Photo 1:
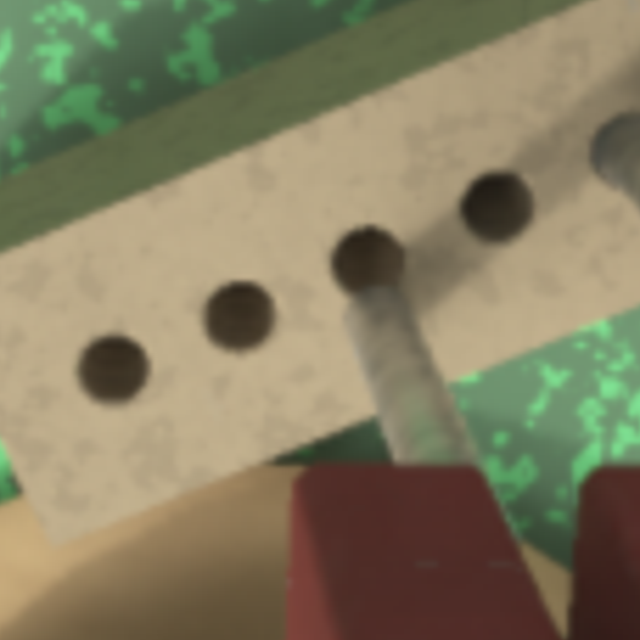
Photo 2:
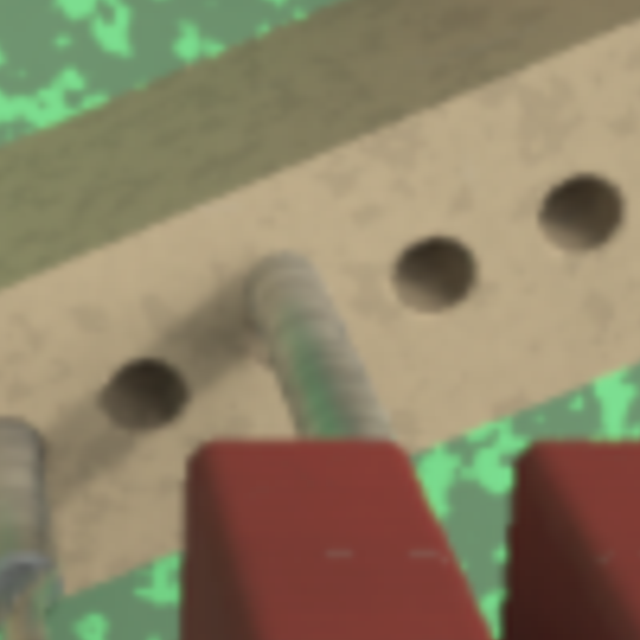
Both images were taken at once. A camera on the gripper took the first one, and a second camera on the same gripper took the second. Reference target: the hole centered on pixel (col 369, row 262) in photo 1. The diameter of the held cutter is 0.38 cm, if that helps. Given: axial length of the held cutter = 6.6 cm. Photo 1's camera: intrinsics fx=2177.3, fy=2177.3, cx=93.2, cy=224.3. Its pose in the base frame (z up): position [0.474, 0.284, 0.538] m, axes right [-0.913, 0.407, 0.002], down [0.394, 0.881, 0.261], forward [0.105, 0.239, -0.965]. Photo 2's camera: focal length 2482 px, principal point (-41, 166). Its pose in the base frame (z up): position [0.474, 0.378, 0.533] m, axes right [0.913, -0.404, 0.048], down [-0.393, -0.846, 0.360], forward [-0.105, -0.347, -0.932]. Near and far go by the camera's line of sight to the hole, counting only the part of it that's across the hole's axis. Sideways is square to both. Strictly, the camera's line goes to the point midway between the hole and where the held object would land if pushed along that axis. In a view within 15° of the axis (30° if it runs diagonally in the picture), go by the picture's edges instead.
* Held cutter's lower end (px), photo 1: (376, 315)
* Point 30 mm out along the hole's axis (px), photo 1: (456, 458)
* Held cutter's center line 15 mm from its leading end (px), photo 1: (421, 421)
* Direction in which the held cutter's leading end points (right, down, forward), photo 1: [-0.02, -0.31, 0.95]
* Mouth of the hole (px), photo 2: (288, 338)
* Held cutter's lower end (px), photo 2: (282, 284)
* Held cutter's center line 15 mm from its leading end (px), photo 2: (333, 407)
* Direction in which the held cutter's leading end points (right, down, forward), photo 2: [-0.02, -0.31, 0.95]
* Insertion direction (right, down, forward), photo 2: [-0.05, -0.36, 0.93]
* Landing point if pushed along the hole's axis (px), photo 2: (281, 282)
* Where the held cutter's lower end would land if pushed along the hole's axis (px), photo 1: (376, 314)
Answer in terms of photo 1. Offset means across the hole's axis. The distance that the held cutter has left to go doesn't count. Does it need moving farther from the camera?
No.
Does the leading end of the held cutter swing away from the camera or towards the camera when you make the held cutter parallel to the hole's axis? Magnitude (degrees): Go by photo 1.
Away, 3°
